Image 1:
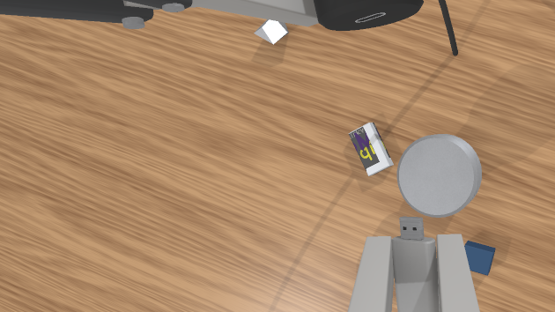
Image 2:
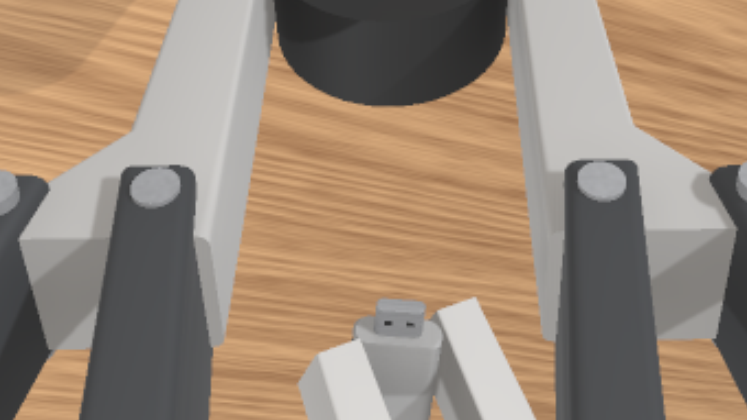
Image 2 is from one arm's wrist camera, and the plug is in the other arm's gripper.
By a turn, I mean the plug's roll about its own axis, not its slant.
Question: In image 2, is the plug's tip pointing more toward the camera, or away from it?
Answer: Toward

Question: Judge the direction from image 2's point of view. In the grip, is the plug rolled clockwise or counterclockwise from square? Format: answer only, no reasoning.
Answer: Clockwise
